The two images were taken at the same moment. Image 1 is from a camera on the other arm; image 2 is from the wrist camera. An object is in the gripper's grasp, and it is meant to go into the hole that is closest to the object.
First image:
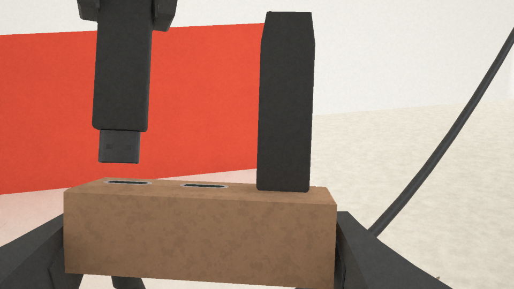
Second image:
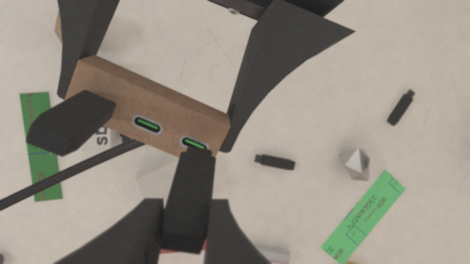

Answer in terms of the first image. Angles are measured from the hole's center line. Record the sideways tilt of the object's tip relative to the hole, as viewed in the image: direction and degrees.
Left, 2°
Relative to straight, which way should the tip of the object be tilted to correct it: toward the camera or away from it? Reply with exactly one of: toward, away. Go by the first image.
away
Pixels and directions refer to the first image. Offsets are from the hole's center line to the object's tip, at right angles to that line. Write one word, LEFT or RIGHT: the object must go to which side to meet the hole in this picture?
RIGHT
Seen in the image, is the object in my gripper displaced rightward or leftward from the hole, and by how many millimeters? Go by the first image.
Leftward, 1.8 mm
